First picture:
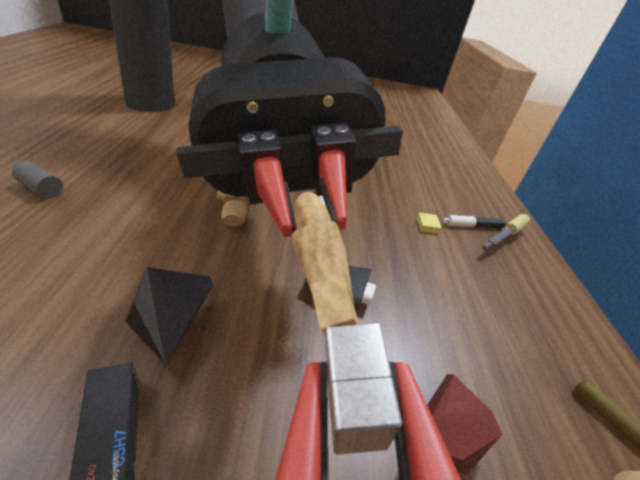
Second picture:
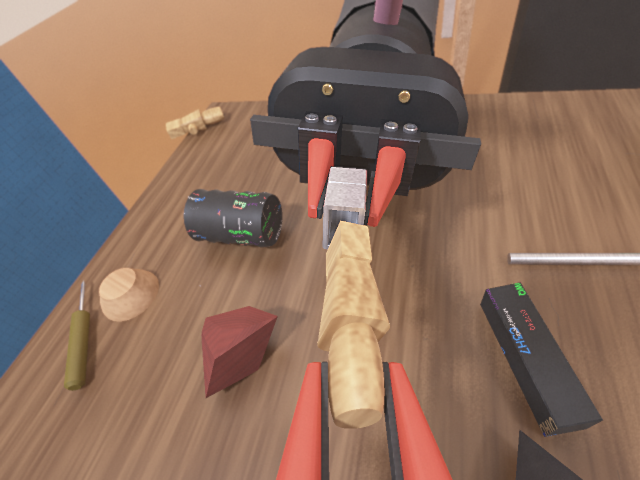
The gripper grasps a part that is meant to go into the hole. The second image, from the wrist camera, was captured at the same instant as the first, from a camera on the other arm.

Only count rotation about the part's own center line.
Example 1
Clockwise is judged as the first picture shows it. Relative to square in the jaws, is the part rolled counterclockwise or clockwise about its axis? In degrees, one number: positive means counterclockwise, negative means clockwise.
15
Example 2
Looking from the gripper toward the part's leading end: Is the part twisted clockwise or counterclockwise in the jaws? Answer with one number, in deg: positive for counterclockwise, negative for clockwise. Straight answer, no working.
-15
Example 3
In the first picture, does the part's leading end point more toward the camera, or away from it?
Toward
